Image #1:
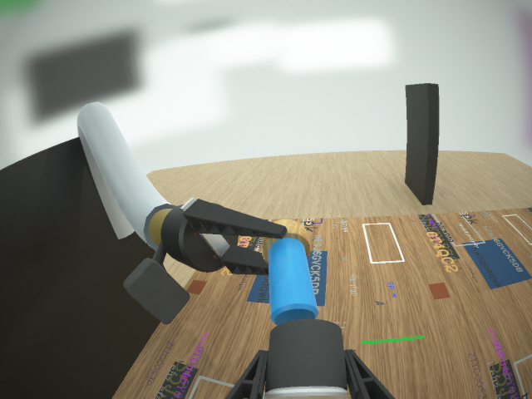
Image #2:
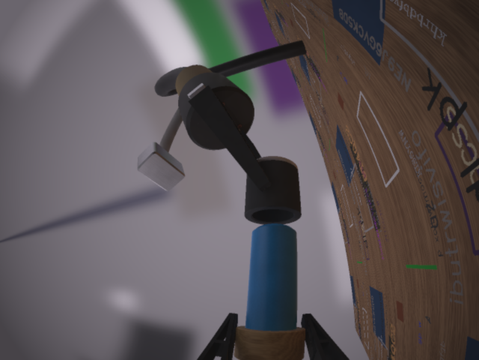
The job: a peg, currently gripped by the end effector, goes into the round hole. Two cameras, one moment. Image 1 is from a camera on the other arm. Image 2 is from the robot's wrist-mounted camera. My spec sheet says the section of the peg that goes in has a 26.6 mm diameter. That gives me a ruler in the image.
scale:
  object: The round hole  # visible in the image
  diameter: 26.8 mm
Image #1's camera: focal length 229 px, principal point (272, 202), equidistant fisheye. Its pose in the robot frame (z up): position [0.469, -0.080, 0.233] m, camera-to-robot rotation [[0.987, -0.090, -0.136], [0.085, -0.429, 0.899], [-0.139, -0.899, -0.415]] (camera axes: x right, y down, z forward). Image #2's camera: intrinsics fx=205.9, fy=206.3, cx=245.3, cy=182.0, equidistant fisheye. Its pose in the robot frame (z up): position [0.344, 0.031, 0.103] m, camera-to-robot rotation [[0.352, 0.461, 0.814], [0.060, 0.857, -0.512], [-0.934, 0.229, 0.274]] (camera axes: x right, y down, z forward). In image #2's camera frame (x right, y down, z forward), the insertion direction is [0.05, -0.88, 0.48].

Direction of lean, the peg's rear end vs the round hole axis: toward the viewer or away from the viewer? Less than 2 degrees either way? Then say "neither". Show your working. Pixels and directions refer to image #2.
If it were straight, the peg would be seen about 75° from end-on
It's seen about 68° from end-on
Its rear end leans 75 - 68 = 7° toward the viewer, so its tip points away from the viewer
Final answer: toward
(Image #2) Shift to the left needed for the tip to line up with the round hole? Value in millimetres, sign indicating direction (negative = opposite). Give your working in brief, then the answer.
Tip at (274, 231), round hole at (272, 217)
Gap along the axis ≈ 11.0 mm
Pushed straight in, it lands at (274, 213)
Its miss has a component of 1.4 px to the right
Scale that way ≈ 1.59 px/mm
Offset = 1.4 / 1.59 = 0.9 mm
Final answer: 0.9
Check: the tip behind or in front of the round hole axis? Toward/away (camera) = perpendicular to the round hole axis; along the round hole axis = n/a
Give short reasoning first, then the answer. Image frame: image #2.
Image #2: tip at (274, 231), round hole at (272, 217)
Image #1: tip at (294, 319), round hole at (305, 335)
Let g be the gap along the axis, d the offset away from image #2's camera, and s the offset to the right in image #2
s ≈ 0.9 mm
In image #2 it looks 8.4 mm out along the axis: 0.95 g + 0.33 d = 8.4
In image #1 it looks -5.9 mm across the axis (right is positive): 0.96 d + 0.26 s = -5.9
Solving: g = 11.1 mm, d = -6.4 mm
Final answer: in front
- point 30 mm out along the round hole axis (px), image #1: (304, 289)
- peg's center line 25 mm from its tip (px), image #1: (290, 285)
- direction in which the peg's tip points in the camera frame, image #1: [0.04, 0.50, -0.86]
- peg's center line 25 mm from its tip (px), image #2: (273, 272)
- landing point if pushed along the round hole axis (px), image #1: (294, 337)
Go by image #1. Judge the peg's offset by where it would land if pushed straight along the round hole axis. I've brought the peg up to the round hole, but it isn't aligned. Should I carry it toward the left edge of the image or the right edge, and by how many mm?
The right edge, 5.8 mm
